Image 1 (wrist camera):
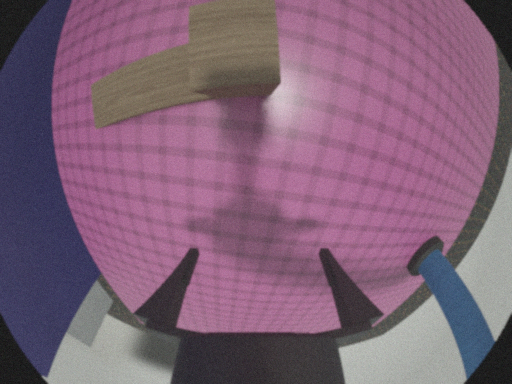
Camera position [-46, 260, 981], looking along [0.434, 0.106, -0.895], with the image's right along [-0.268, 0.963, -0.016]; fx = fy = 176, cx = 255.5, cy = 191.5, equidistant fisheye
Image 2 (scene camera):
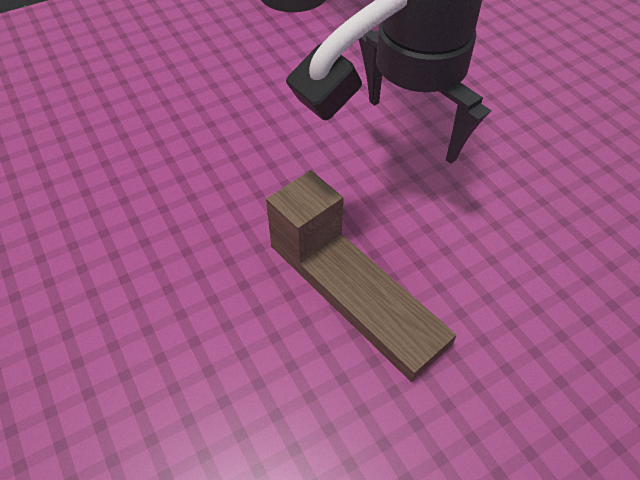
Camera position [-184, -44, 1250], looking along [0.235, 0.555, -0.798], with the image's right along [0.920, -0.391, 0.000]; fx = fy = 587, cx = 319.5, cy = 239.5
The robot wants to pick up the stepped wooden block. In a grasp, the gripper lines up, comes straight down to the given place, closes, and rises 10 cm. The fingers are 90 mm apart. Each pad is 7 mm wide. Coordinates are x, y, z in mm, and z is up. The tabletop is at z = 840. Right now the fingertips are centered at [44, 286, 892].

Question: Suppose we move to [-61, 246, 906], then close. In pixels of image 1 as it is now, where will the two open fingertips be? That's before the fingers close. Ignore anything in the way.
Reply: [142, 85] and [341, 75]

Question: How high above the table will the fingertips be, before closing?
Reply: 66 mm

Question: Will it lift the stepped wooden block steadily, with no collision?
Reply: No.

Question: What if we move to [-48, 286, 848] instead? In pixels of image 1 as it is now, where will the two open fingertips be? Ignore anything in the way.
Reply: [232, 118] and [347, 123]
